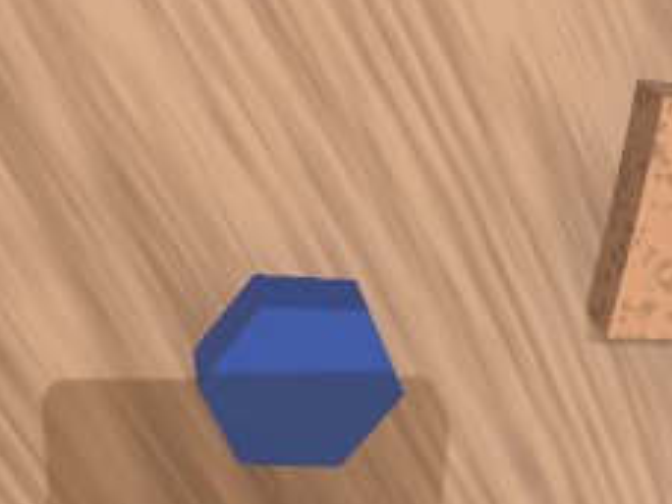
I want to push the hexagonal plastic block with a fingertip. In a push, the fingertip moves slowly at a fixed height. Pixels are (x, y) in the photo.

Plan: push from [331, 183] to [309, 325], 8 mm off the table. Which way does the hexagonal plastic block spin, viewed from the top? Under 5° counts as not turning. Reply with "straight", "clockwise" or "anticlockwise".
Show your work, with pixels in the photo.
In the photo, it goes mostly down.
The center of mass is at [297, 372]. Projected to the push's height, it's at [298, 376].
The push's line passes through the center of mass.
Pushing down, through the center of mass, slides it with almost no turn.
Answer: straight
